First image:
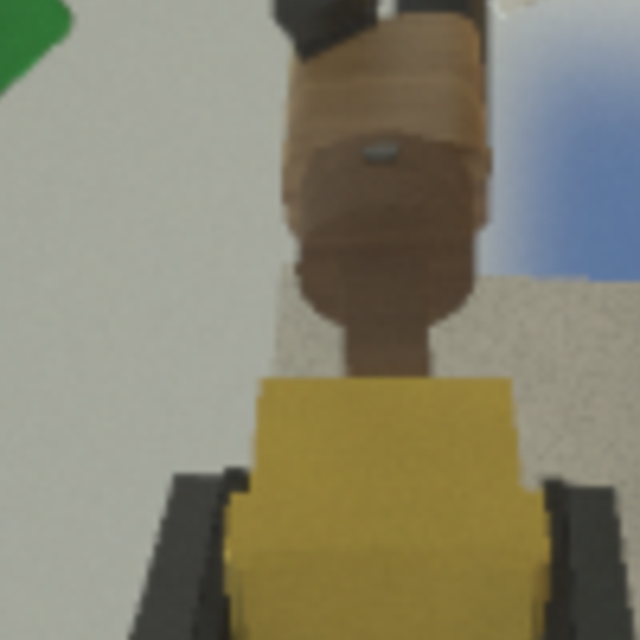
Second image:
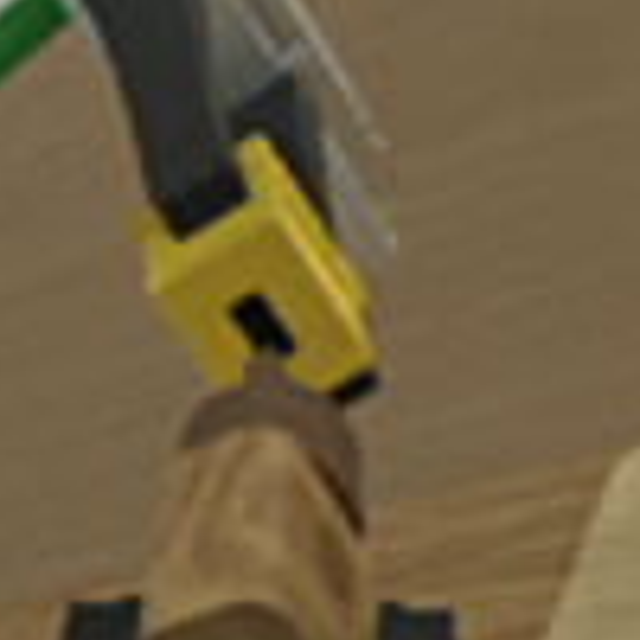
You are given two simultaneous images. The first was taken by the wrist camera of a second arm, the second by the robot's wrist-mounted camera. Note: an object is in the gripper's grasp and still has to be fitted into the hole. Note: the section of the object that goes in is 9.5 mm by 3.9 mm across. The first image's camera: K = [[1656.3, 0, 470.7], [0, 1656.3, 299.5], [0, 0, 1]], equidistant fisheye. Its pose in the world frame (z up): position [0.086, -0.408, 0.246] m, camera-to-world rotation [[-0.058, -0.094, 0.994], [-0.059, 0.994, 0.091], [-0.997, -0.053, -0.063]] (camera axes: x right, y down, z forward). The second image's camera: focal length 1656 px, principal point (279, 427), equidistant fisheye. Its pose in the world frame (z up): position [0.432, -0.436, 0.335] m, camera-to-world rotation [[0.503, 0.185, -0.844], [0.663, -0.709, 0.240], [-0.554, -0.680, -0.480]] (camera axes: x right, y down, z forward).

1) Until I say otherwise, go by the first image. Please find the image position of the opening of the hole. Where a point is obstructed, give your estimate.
(385, 453)
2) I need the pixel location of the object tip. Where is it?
(386, 374)
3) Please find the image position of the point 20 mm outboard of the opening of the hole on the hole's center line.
(384, 338)
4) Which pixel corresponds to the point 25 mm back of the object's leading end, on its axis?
(386, 222)
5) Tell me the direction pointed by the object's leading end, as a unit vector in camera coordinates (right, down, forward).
[0.04, 0.69, -0.72]
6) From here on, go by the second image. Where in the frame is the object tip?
(276, 378)
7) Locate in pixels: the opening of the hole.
(262, 329)
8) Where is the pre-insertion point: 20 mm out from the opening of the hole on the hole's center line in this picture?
(279, 402)
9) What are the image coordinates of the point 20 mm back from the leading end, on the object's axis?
(270, 475)
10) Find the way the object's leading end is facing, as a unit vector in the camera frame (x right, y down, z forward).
[0.03, -0.56, 0.83]
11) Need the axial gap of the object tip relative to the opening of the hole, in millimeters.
13.5
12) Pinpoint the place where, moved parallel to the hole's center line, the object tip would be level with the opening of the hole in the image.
(264, 330)
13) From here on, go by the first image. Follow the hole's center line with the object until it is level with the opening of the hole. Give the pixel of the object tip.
(387, 454)
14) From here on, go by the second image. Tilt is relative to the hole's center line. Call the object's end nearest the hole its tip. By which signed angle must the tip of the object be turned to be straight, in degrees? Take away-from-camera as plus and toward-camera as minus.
+3°
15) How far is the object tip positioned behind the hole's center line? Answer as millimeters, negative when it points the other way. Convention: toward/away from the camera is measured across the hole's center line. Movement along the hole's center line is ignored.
0.2
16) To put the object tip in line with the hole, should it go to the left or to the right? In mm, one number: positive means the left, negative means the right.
0.2
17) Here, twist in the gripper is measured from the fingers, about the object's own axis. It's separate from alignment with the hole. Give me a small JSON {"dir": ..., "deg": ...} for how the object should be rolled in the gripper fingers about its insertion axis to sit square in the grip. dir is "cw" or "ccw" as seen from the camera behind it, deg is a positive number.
{"dir": "cw", "deg": 27}
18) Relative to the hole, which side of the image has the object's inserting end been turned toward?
Right
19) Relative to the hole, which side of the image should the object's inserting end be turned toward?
Left
